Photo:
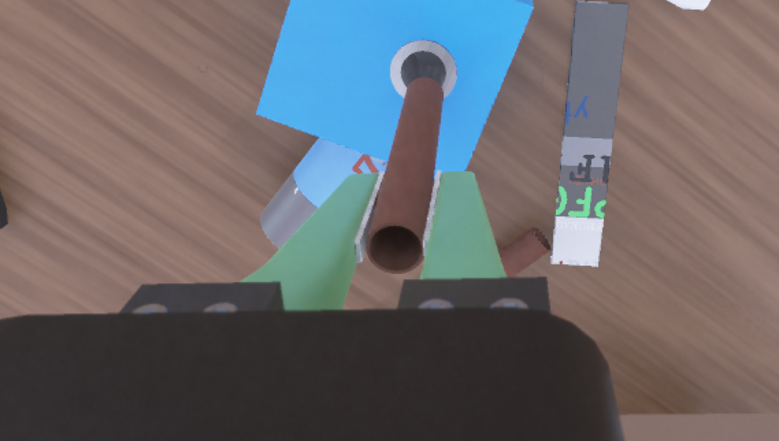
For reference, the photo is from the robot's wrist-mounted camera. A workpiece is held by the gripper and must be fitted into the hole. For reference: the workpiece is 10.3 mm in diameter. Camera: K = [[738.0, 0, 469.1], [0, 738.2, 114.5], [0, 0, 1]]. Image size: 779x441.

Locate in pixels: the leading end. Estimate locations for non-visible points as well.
[424, 95]
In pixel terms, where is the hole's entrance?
[423, 73]
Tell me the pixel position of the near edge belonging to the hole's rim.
[430, 52]
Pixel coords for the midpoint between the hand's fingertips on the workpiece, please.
[411, 179]
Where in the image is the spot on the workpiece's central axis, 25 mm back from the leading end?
[418, 130]
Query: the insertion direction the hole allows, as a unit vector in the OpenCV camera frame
[0.04, -0.33, 0.94]
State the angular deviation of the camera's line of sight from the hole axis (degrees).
17 degrees
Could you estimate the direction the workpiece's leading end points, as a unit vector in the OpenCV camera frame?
[0.01, -0.36, 0.93]
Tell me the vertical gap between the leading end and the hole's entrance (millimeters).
2.6 mm
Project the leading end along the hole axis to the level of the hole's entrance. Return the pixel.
[425, 92]
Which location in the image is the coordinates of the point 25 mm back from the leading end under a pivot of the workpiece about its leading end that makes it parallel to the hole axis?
[414, 127]
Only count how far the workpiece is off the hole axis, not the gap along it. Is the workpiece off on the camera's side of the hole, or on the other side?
the other side
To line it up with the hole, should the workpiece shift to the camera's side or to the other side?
the camera's side
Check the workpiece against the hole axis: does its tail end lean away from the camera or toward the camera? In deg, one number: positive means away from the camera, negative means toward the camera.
2
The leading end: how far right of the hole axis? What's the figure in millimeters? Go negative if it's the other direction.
2.3
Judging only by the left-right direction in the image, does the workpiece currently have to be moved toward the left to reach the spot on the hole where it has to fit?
Yes
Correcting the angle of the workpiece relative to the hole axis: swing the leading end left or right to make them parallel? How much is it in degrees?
right, 2 degrees
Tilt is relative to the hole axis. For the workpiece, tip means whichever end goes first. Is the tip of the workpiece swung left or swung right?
It's swung left.
